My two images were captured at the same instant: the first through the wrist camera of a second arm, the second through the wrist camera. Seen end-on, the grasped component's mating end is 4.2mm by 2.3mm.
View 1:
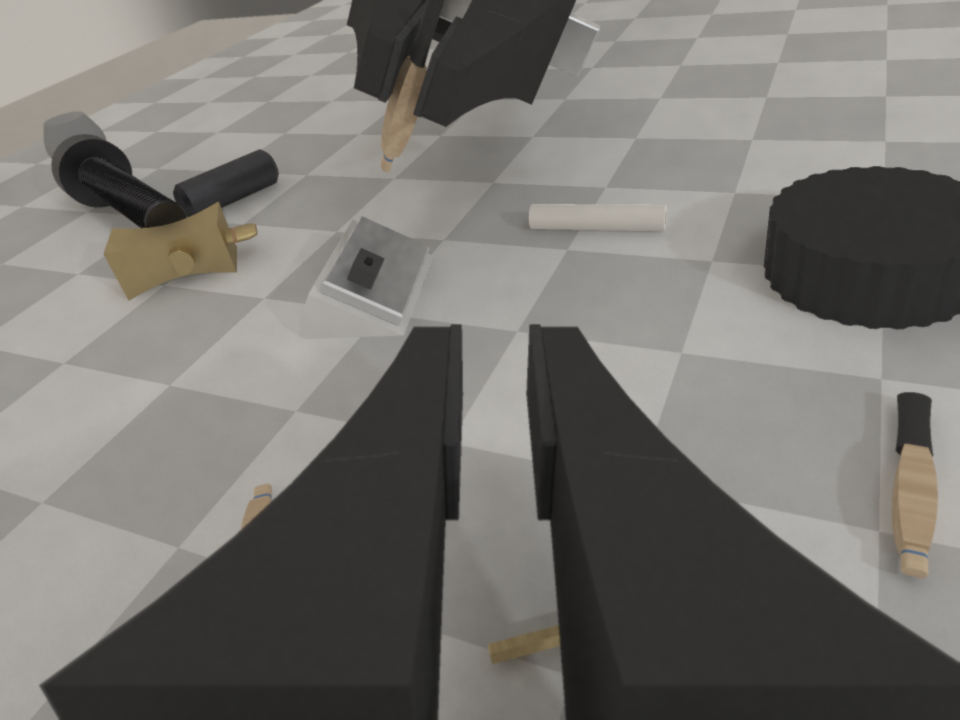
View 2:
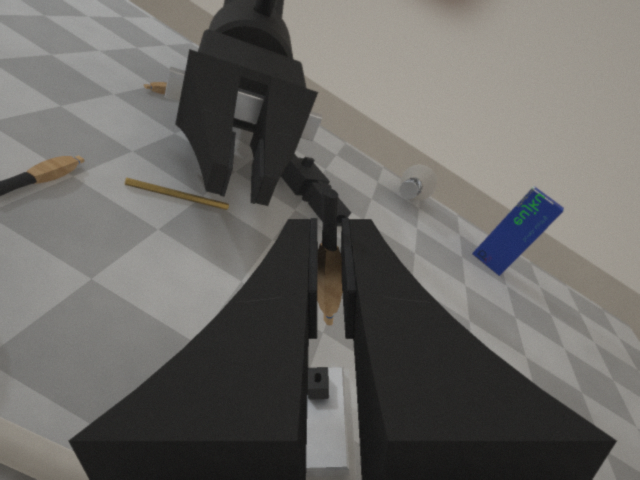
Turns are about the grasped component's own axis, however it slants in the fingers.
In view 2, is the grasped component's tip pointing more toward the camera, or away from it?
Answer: Away
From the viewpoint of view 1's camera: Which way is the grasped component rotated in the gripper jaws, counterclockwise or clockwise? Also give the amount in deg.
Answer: Counterclockwise, 27°
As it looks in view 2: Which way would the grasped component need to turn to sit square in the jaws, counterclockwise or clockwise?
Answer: Clockwise
